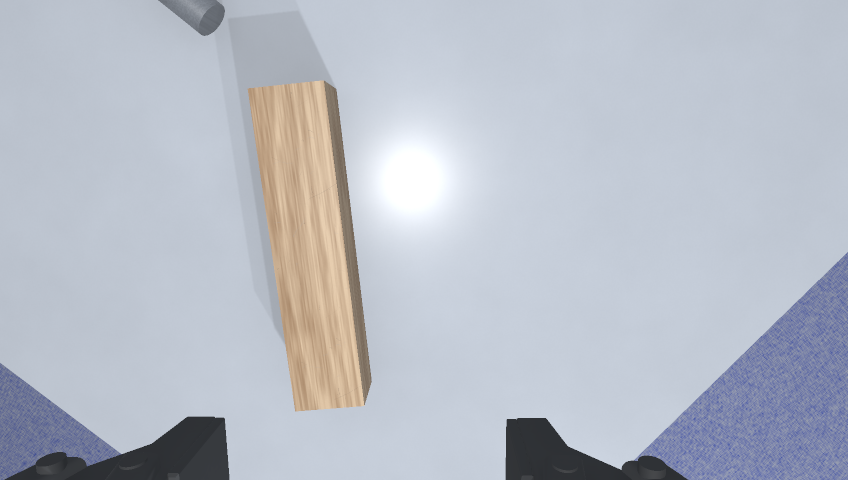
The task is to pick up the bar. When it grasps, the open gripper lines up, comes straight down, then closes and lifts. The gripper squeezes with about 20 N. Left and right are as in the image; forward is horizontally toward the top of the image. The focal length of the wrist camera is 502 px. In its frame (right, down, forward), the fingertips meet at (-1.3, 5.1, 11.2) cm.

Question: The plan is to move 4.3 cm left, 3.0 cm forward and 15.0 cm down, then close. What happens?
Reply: It's held firmly, and lifts cleanly.

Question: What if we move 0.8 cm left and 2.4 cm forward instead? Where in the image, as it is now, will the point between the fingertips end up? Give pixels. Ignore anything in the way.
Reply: (329, 363)

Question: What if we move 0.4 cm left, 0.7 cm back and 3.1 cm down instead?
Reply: (368, 423)
